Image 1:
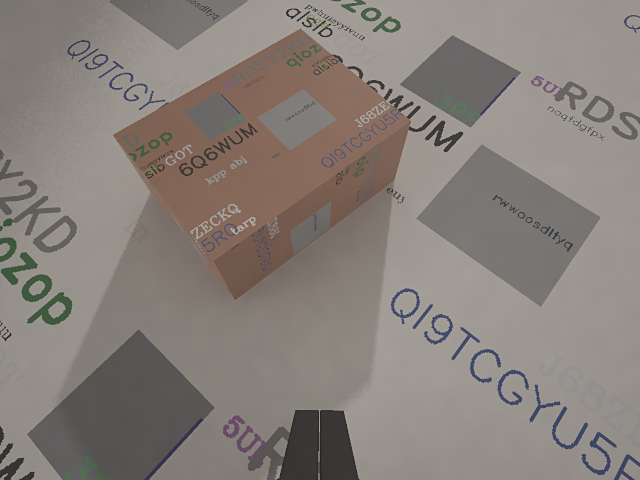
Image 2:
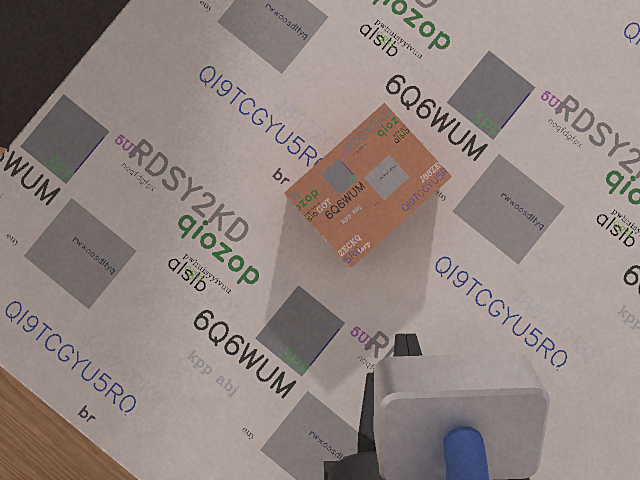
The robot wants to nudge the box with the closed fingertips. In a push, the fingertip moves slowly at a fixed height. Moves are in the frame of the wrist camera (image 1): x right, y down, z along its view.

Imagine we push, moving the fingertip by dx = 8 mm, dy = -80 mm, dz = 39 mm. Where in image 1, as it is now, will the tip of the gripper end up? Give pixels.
(344, 150)

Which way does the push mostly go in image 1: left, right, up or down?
up

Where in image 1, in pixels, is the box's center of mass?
(268, 160)

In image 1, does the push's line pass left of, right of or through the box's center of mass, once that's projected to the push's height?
Right of it

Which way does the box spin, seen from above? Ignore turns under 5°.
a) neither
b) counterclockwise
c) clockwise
b
